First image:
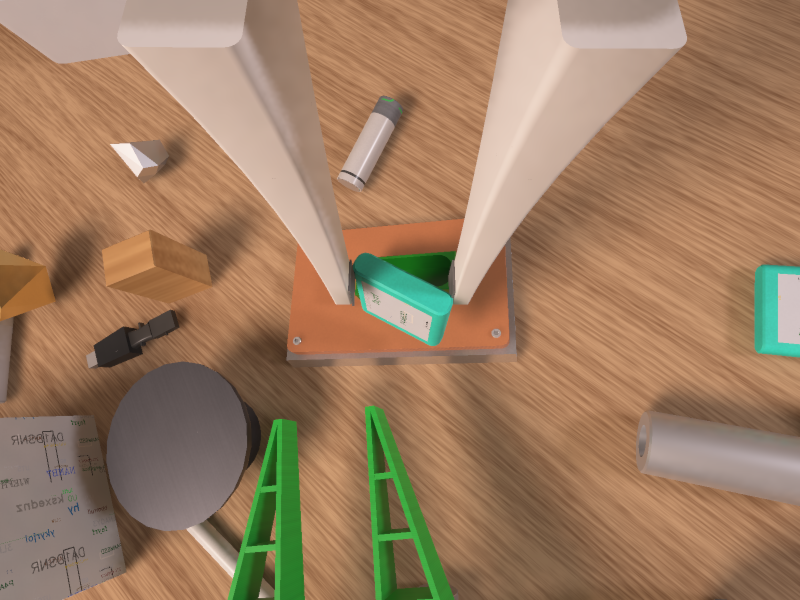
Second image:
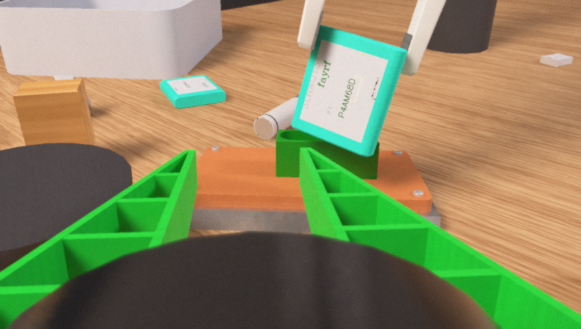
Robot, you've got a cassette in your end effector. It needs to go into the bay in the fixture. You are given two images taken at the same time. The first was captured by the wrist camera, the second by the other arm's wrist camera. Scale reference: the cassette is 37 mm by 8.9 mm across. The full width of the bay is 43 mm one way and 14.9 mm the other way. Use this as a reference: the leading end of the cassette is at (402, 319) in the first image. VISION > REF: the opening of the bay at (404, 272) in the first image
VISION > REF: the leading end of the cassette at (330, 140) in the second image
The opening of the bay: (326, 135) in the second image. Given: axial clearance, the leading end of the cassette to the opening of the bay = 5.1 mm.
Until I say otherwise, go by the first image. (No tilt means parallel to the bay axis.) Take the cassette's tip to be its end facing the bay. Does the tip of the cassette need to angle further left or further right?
Further right

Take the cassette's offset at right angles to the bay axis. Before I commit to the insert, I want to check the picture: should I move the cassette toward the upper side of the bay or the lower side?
Move it toward the upper side in the picture.

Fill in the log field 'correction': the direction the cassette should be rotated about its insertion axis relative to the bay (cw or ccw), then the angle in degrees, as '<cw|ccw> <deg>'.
ccw 27

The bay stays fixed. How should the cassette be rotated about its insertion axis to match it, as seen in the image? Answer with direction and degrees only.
counterclockwise 27 degrees

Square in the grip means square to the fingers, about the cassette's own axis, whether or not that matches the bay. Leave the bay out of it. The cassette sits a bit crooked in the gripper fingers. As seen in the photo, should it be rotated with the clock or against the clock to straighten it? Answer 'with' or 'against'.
against

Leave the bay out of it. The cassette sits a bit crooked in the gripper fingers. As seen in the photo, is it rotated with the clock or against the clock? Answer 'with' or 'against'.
with

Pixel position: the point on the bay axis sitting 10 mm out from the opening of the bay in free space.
(398, 264)

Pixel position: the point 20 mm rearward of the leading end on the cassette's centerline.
(402, 304)

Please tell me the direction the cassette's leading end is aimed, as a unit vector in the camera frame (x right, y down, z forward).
[0.00, 0.34, 0.94]

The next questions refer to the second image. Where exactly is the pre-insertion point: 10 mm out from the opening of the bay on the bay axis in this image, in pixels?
(327, 114)

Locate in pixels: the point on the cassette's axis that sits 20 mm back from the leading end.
(344, 93)

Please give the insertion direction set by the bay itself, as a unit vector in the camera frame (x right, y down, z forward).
[-0.01, 0.94, 0.35]

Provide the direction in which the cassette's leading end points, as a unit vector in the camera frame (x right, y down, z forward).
[-0.25, 0.91, 0.33]

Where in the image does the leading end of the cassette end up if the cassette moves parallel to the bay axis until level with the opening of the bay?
(330, 152)

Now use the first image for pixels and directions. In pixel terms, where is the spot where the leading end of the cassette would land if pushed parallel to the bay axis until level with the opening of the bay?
(405, 323)
